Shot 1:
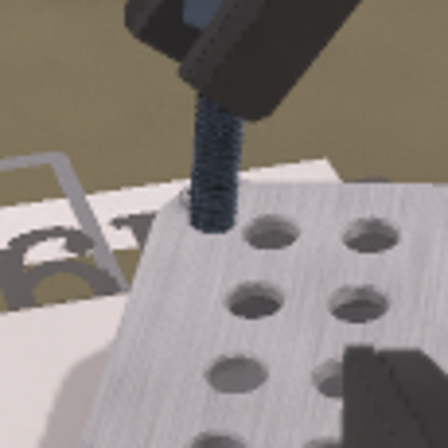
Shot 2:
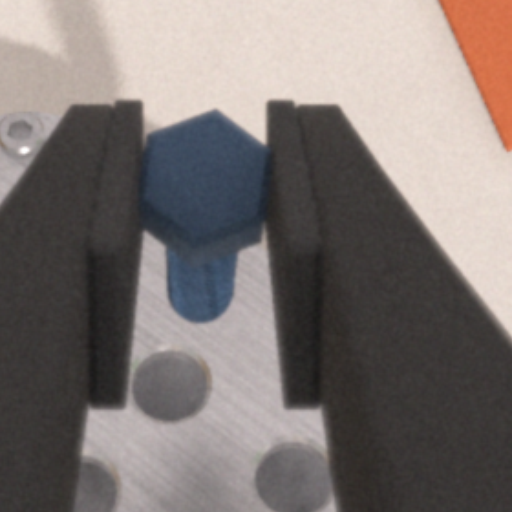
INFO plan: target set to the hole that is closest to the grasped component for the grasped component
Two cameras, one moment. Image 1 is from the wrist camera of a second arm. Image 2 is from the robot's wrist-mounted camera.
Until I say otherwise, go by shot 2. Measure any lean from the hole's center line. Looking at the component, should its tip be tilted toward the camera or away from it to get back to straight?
toward
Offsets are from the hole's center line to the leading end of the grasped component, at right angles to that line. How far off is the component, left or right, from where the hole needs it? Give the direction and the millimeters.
3 mm right
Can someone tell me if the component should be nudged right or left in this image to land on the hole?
It should be nudged left.
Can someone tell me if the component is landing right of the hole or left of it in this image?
It's landing right of it.
